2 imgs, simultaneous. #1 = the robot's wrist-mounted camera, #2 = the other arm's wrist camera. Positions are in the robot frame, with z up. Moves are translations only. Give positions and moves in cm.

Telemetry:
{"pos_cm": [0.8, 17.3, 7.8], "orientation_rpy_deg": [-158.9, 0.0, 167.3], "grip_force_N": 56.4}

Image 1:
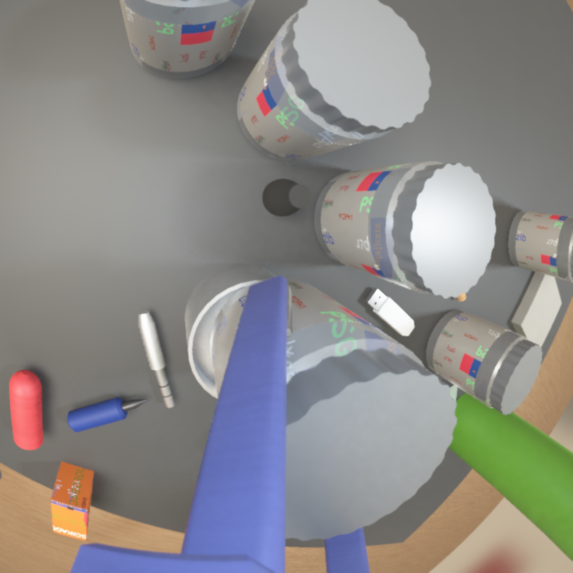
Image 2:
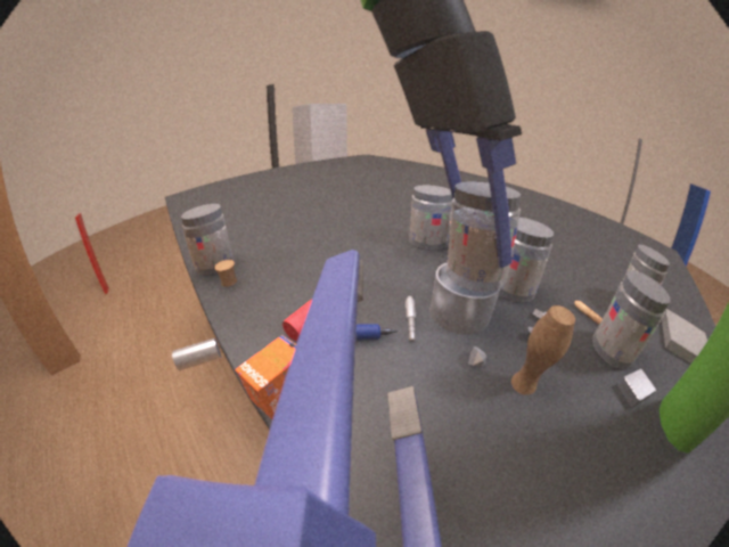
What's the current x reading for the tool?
0.8
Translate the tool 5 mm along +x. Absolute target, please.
[1.3, 17.3, 7.8]
